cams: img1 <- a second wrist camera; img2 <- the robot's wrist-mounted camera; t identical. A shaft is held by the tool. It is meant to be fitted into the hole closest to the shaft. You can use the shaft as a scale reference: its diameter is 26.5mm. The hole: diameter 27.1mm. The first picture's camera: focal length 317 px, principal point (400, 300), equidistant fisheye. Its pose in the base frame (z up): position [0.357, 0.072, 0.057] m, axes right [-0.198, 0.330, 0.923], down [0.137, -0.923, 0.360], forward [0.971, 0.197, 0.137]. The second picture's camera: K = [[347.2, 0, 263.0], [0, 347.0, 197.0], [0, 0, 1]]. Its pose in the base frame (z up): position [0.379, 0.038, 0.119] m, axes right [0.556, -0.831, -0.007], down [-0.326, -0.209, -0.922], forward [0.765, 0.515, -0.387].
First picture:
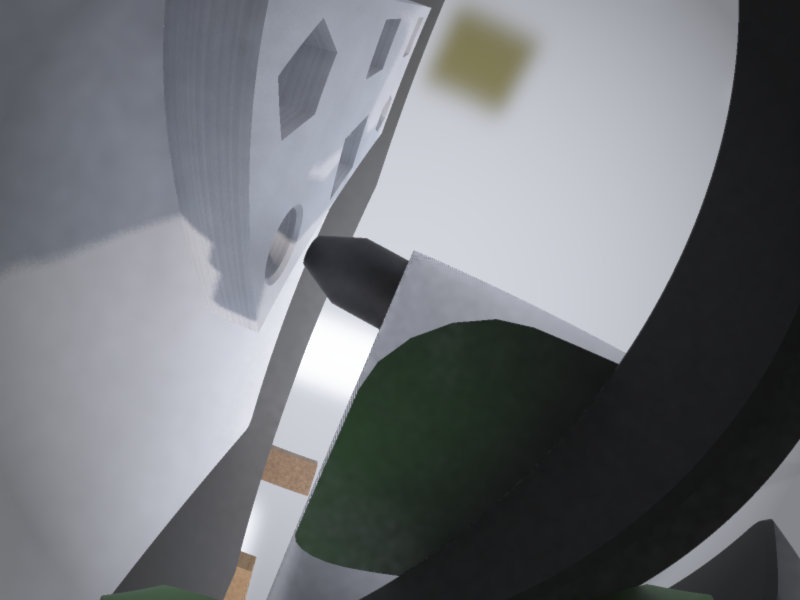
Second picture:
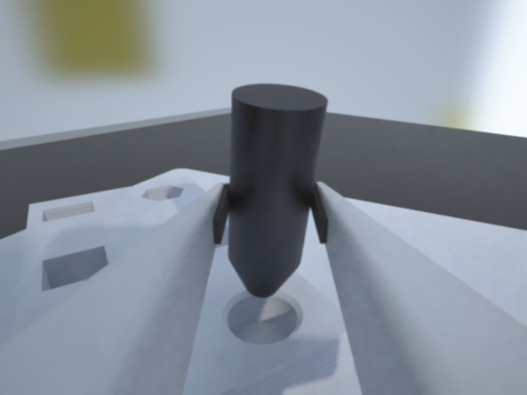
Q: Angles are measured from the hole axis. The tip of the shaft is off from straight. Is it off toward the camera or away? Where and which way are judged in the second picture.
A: away

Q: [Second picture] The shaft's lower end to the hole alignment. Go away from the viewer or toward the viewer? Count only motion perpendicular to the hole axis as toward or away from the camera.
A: Toward

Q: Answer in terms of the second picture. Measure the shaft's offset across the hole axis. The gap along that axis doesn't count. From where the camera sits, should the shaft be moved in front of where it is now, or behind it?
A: in front
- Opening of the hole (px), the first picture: (284, 245)
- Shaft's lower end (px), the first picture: (312, 250)
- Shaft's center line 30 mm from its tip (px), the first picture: (384, 289)
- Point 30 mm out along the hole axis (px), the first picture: (362, 275)
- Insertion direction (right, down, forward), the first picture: [-0.92, -0.36, -0.14]
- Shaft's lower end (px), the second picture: (261, 285)
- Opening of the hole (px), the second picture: (262, 313)
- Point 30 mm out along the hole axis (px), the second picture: (261, 244)
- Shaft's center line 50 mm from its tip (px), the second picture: (272, 168)
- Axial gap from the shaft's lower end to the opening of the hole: 9.5 mm
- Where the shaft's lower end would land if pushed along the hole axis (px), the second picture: (261, 305)
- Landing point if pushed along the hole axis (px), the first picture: (289, 241)

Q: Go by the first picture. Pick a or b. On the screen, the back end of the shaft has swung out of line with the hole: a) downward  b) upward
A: a

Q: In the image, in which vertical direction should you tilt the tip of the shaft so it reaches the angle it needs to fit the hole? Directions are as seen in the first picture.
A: Down
